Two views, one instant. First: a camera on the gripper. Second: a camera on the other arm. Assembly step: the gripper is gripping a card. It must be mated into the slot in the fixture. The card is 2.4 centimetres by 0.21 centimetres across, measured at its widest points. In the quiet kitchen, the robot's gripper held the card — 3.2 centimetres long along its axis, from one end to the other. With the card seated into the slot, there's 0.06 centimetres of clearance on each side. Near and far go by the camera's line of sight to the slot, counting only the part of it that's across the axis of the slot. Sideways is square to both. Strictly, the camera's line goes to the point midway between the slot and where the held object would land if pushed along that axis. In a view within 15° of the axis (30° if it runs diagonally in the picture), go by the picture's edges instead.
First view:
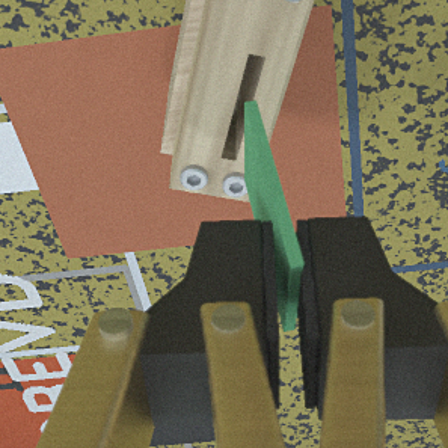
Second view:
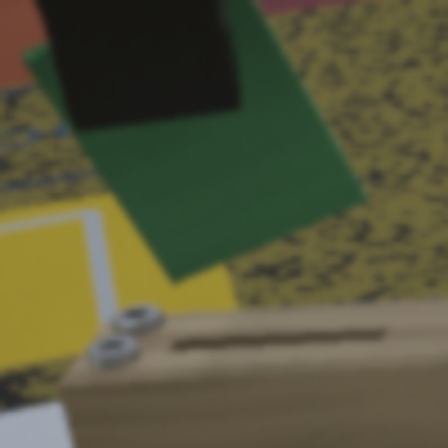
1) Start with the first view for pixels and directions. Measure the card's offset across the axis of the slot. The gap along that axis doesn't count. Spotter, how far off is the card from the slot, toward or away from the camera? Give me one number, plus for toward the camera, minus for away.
+1.5 mm
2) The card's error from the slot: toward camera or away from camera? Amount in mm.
Toward camera, 1.5 mm.
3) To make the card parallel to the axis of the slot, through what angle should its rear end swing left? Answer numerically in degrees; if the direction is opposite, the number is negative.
11
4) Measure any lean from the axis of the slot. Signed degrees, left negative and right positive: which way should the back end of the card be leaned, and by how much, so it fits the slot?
-11°
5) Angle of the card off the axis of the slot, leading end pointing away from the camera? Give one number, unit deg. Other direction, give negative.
-17
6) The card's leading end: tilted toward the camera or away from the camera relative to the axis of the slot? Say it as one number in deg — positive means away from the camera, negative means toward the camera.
-17
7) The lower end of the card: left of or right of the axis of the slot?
Right
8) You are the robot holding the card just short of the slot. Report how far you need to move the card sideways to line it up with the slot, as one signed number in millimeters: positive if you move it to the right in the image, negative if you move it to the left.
-1.4 mm
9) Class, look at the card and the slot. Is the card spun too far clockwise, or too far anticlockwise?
anticlockwise
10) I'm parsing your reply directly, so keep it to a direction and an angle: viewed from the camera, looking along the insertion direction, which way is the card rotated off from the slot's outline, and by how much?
counterclockwise 15°
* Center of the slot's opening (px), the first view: [242, 110]
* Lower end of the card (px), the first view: [249, 143]
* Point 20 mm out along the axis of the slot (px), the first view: [242, 174]
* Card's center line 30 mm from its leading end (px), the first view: [290, 290]
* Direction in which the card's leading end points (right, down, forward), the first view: [-0.21, -0.81, 0.55]
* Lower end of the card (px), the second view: [270, 239]
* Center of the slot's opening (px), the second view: [278, 339]
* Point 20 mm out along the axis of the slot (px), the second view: [245, 180]
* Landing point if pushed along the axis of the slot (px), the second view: [291, 342]
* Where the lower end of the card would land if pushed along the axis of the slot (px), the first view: [248, 103]
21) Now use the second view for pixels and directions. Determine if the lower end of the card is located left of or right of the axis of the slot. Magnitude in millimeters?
Right, 1.4 mm
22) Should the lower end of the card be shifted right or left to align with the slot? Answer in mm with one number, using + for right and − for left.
-1.4
